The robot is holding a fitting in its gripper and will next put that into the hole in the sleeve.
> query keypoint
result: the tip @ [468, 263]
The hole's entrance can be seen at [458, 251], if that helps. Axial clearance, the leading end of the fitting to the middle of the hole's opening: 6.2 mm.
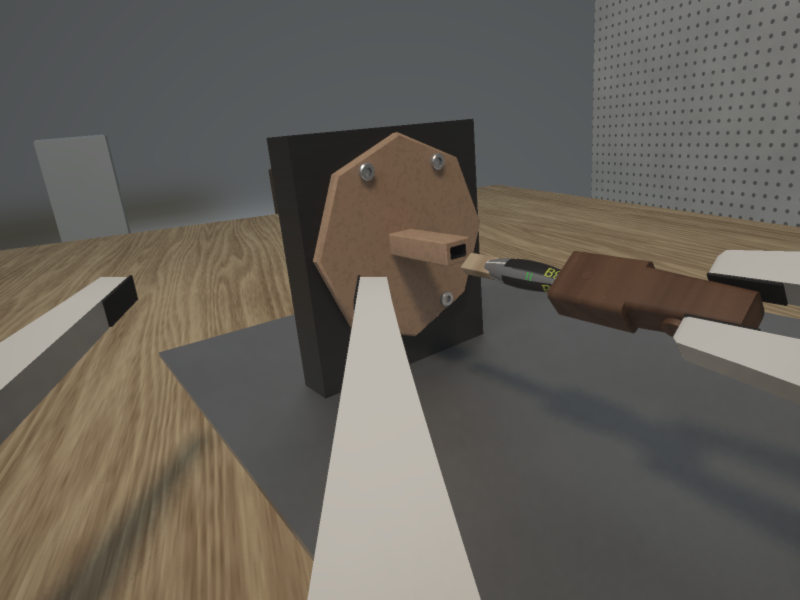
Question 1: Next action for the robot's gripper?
Twist the fitting 38 deg clockwise, as seen from its tail end. Move the fitting 3.2 mm toward the top of the picture and 0.6 mm away from the viewer. Then push it straight in.
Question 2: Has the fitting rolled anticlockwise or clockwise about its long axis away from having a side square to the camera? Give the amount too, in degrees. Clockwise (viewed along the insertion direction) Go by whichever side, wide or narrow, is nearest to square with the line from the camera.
clockwise, 32 deg
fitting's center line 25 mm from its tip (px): [528, 275]
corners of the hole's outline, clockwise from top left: [449, 247], [465, 243], [466, 255], [450, 260]
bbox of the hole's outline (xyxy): [449, 243, 466, 260]
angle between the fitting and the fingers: 0 deg
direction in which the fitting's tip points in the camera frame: [-0.61, -0.19, 0.77]
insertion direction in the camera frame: [-0.61, -0.19, 0.77]
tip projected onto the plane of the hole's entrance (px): [455, 260]
